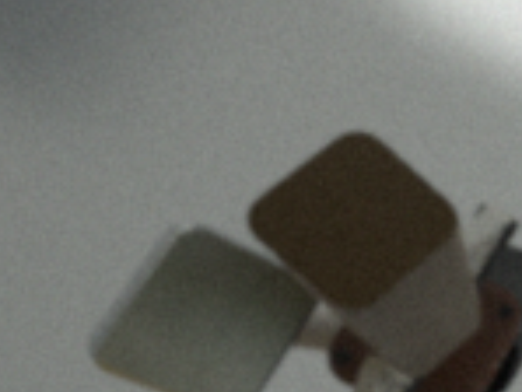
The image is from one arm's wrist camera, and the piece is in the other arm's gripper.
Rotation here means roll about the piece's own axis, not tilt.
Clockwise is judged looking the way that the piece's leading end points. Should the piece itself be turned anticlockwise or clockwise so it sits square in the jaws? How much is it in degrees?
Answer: Clockwise, 16.1°
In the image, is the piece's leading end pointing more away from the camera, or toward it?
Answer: Toward
